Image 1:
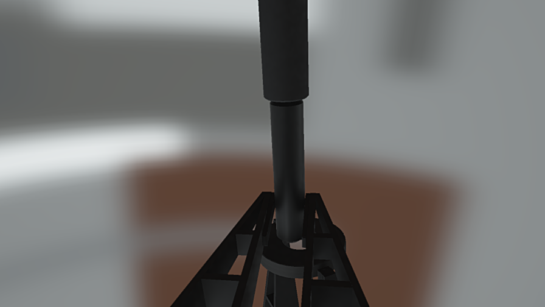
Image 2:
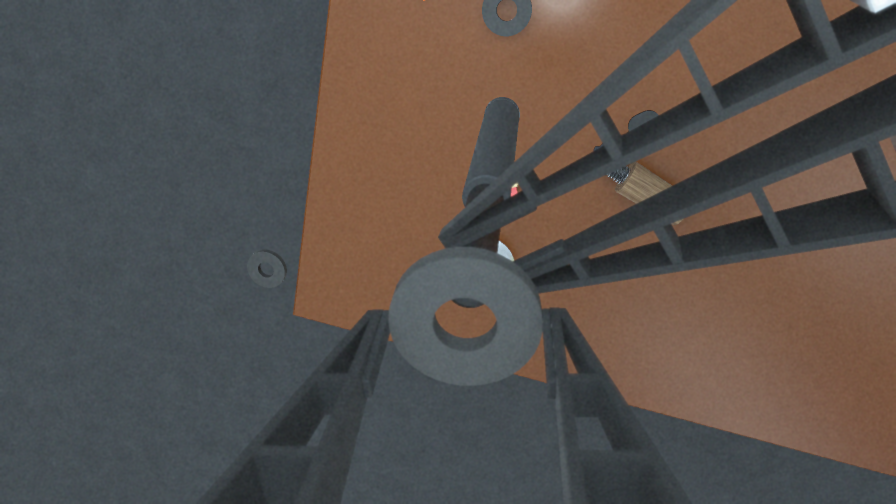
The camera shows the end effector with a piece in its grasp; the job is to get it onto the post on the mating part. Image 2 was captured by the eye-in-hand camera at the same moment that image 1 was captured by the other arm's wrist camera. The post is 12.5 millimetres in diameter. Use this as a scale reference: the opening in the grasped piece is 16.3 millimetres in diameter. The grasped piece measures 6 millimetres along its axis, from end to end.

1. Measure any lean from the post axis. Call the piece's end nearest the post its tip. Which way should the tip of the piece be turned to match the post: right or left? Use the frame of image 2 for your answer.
Right

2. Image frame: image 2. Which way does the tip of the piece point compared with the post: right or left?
Left

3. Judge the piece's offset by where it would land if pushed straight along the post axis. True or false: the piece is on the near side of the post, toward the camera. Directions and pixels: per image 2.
False

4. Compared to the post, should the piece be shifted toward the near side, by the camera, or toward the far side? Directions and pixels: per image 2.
Toward the near side, 4.6 mm.

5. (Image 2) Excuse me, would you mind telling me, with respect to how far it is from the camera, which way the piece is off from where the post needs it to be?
Too far from the camera
